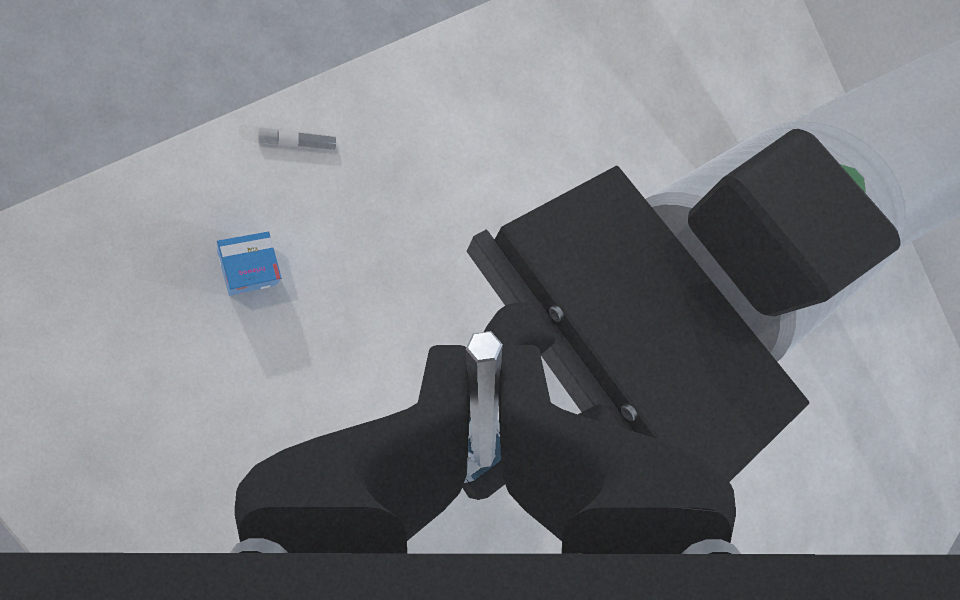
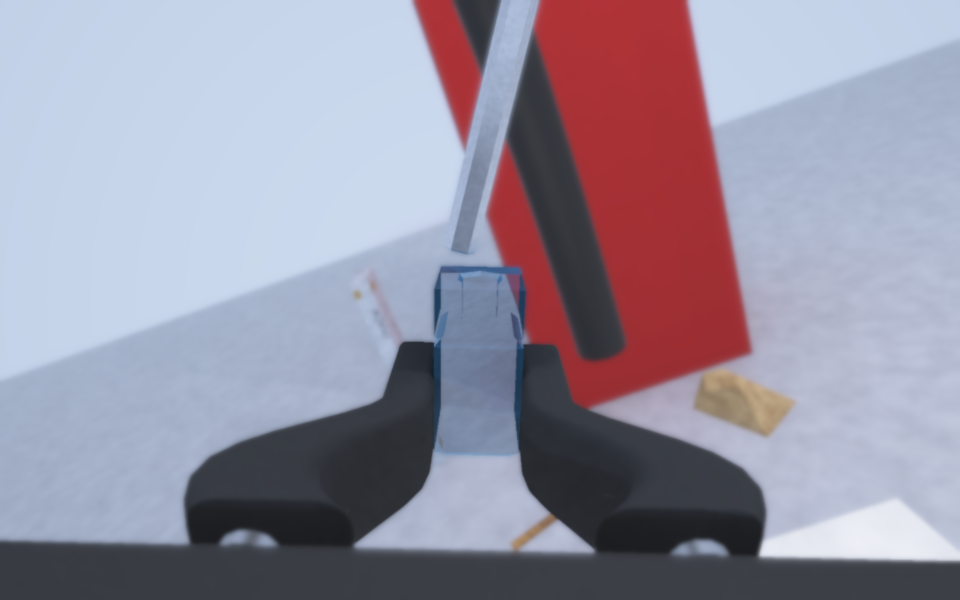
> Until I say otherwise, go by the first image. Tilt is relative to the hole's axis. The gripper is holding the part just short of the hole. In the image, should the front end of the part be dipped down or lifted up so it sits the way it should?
up
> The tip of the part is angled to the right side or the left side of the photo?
It is angled to the right side.
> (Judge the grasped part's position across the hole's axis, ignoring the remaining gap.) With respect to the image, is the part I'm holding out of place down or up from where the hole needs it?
down
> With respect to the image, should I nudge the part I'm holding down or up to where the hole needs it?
up
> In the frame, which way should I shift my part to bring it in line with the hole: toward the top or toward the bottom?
top
